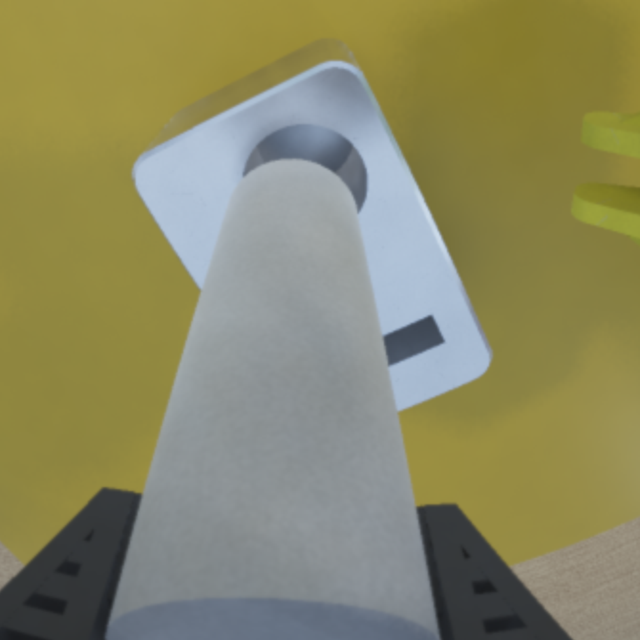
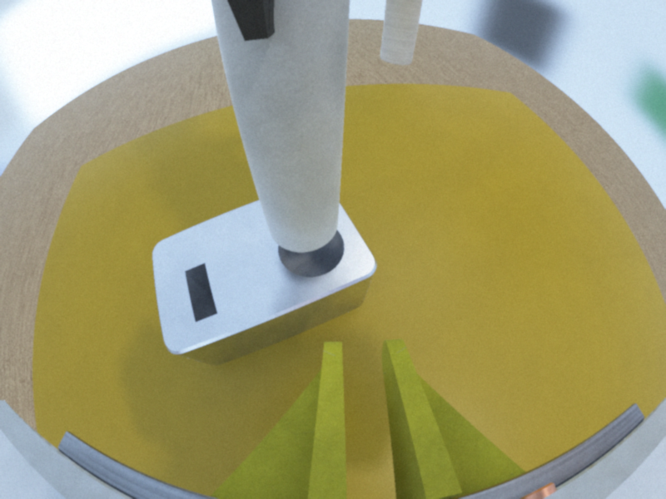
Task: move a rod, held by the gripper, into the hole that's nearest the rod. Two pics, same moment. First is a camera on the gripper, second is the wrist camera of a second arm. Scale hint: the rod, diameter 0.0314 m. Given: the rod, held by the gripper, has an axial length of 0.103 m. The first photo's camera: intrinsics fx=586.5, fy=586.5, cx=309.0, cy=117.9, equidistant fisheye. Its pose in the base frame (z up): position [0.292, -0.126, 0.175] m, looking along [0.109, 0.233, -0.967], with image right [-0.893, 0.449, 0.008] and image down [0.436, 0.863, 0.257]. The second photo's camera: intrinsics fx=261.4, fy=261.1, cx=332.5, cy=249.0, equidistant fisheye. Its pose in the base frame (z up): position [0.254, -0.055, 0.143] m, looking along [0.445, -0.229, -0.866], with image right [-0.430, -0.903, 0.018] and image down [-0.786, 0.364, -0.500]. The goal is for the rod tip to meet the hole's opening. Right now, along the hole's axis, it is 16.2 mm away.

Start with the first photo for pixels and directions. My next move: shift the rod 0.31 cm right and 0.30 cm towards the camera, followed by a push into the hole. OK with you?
Yes. It's already straight, so go ahead.
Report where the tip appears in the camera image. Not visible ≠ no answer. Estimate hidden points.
[291, 221]
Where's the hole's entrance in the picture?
[305, 185]
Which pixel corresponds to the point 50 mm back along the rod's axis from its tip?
[285, 350]
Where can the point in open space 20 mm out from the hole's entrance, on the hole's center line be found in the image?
[305, 216]
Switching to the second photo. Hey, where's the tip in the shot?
[303, 221]
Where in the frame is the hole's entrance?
[311, 246]
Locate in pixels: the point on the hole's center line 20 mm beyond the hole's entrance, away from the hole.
[308, 222]
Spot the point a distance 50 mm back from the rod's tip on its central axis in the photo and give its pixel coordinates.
[291, 126]
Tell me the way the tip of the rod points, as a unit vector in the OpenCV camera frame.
[-0.02, 0.50, 0.87]
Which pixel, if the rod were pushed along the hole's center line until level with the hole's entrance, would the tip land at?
[305, 240]
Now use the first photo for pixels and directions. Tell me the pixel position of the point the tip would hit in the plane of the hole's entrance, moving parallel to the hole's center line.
[292, 195]
